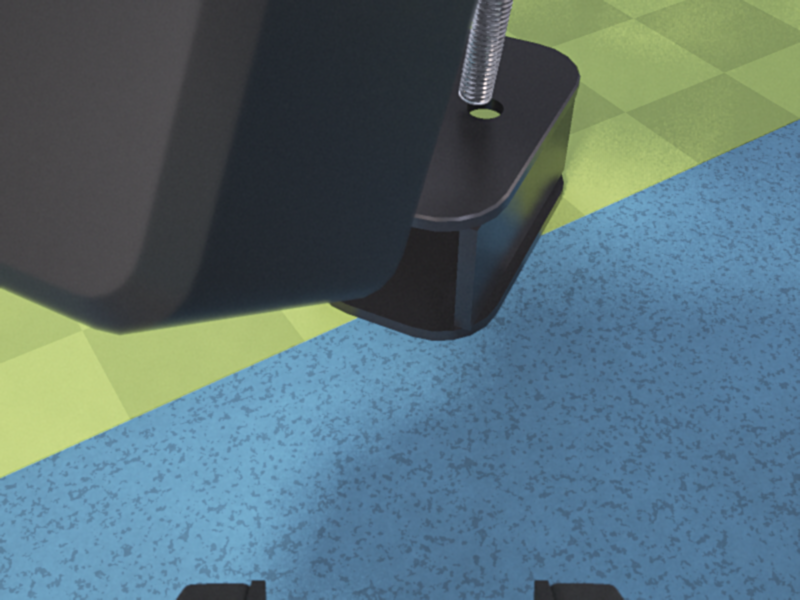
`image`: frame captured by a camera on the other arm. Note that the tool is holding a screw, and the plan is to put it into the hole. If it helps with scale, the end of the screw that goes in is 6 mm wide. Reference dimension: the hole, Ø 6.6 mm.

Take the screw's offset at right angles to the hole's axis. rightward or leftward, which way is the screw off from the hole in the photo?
leftward

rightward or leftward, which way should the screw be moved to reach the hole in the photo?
rightward

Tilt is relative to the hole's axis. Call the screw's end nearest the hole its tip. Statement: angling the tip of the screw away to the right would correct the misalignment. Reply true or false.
true

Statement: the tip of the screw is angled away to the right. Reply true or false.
false

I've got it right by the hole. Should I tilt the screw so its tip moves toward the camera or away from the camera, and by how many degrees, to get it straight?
Tip toward the camera, 3°

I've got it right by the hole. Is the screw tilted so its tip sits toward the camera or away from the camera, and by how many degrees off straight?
Tip away from the camera, 3°
